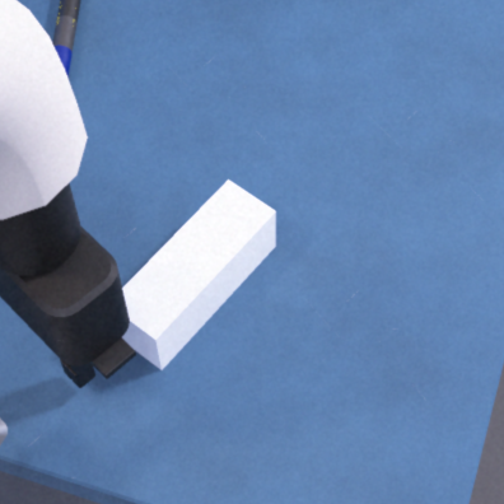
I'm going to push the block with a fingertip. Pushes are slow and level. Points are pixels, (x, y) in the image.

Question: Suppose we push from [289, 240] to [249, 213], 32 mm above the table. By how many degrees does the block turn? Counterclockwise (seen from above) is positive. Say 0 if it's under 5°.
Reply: 18
